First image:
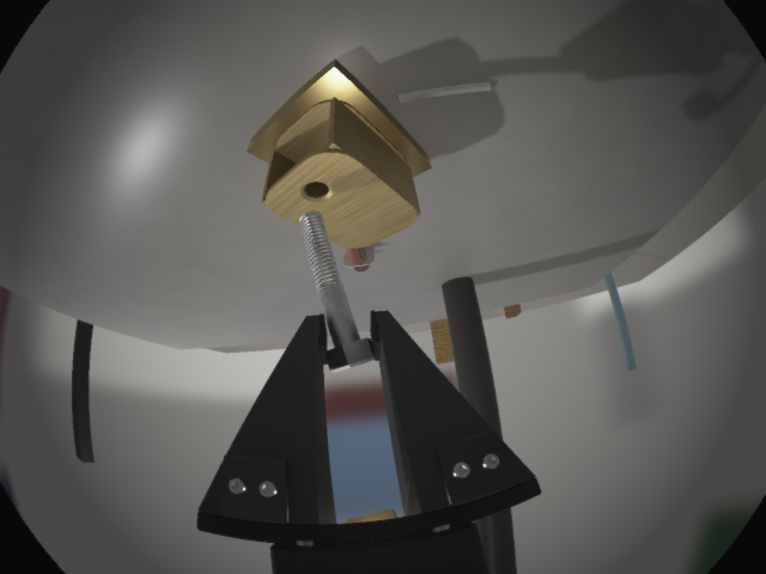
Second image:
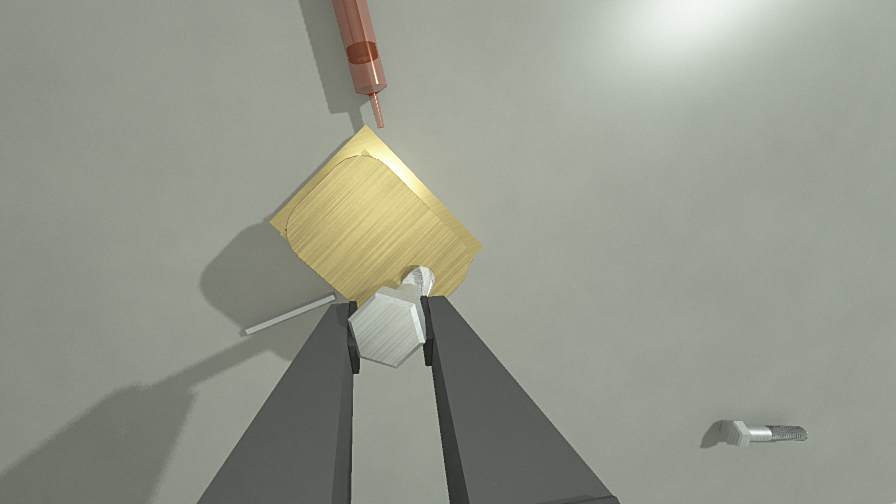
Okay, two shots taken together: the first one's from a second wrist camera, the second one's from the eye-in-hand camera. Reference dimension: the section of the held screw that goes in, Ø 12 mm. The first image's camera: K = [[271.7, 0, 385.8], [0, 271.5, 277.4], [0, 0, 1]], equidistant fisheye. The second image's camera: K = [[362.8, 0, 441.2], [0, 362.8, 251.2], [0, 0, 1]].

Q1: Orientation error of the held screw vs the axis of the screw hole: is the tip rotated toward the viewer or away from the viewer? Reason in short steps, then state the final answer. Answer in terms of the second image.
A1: Tip at (421, 278)
50 mm back along its center line: (401, 308)
If it were straight, that would be at (438, 317)
The difference has a component of 19.8 px toward the viewer
At about 2.89 px/mm, that's 19.8 / 2.89 = 6.9 mm
Its tail end leans asin(6.9 / 50) = 8° that way, so its tip points away from the viewer
Answer: Away
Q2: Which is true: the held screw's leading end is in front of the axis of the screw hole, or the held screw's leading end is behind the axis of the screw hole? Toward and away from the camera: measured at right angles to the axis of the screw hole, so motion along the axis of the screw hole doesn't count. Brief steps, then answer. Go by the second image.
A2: The second image: tip at (421, 278), screw hole at (413, 280)
The first image: tip at (310, 217), screw hole at (316, 192)
Let g be the gap along the axis, d the offset away from the second image's camera, and s the offset to the right in the second image
s ≈ 4.1 mm
In the second image it looks 0.3 mm out along the axis: 0.27 g + 0.96 d - 0.04 s = 0.3
In the first image it looks 12.7 mm out along the axis: 0.75 g - 0.6 d + 0.27 s = 12.7
Solving: g = 12.9 mm, d = -3.2 mm
Answer: In front
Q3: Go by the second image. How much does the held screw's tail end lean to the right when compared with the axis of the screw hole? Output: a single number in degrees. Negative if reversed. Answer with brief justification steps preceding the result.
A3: Tip at (421, 278)
50 mm back along its center line: (401, 308)
If it were straight, that would be at (438, 317)
The difference has a component of 31.1 px to the left
At about 3.08 px/mm, that's 31.1 / 3.08 = 10.1 mm
Its tail end leans asin(10.1 / 50) = 12° that way, so its tip points to the right
Answer: -12
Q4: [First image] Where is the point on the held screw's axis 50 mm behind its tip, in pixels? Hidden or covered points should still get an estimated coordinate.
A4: (338, 314)
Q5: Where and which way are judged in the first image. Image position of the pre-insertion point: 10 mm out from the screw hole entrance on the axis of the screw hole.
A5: (315, 207)
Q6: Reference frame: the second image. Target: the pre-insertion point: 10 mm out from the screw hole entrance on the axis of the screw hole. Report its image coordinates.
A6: (415, 286)
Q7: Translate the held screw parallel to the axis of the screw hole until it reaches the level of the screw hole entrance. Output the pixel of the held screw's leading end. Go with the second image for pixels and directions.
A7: (419, 272)
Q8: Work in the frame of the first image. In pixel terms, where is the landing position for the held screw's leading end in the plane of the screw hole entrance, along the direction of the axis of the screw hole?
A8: (311, 197)
